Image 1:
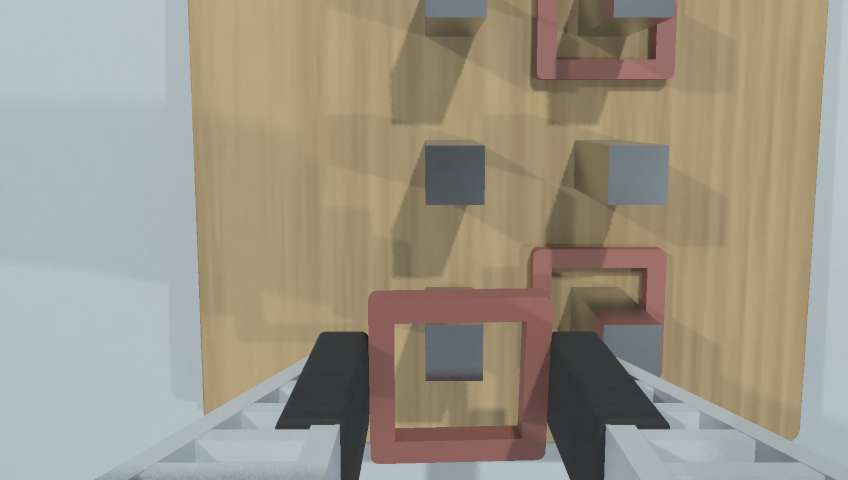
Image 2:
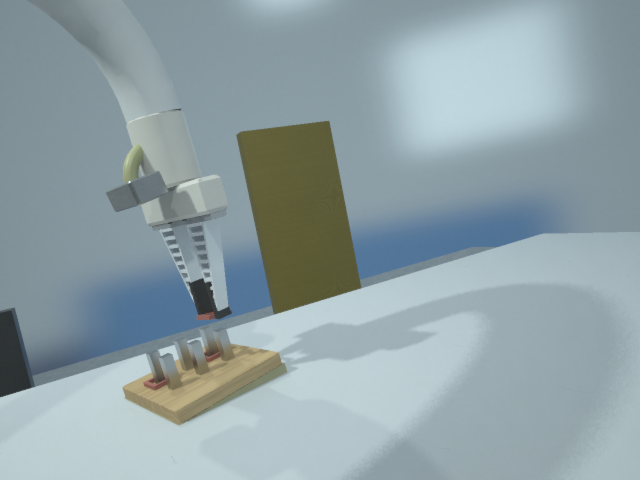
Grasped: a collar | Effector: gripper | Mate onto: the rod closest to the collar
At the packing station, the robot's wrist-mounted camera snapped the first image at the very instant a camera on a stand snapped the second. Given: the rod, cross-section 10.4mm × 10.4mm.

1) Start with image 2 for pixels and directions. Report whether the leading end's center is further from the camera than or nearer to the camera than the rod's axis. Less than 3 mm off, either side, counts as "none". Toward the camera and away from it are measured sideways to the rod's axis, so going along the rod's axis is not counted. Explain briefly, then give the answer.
Image 2: leading end at (214,317), rod at (219,329)
Image 1: leading end at (457,370), rod at (454,352)
Let g be the gap along the axis, d the offset away from image 2's camera, and s the offset to the right in image 2
s ≈ -1.2 mm
In image 2 it looks 14.6 mm out along the axis: 0.97 g + 0.26 d = 14.6
In image 1 it looks 0.1 mm across the axis (right is positive): 0.83 d - 0.56 s = 0.1
Solving: g = 15.2 mm, d = -0.7 mm
Answer: none
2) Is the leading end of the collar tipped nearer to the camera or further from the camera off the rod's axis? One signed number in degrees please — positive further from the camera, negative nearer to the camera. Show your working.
If it were straight, the collar would be seen about 77° from end-on
It's seen about 84° from end-on
Its back end leans 84 - 77 = 7° further from the camera, so its leading end points nearer to the camera
Answer: -7
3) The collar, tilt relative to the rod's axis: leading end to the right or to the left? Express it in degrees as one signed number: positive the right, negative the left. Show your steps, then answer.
Leading end at (214,317)
10 mm back along its center line: (212,307)
If it were straight, that would be at (211,308)
The difference has a component of 1.1 px to the right
At about 0.96 px/mm, that's 1.1 / 0.96 = 1.1 mm
Its back end leans asin(1.1 / 10) = 6° that way, so its leading end points to the left
Answer: -6
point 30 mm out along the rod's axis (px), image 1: (461,409)
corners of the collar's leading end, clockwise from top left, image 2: (196,320), (219,313), (232,313), (209,320)
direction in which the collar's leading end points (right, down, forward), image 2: [0.17, 0.99, 0.00]
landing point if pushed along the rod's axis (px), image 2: (218,330)
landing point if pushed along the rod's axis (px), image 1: (454,345)
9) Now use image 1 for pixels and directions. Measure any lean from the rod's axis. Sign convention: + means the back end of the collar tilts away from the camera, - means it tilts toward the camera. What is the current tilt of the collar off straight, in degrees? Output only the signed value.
+9
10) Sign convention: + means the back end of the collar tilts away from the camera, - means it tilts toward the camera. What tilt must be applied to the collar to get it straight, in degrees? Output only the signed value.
-9
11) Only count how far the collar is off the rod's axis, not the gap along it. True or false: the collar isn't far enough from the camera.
True
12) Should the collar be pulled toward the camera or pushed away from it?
pushed
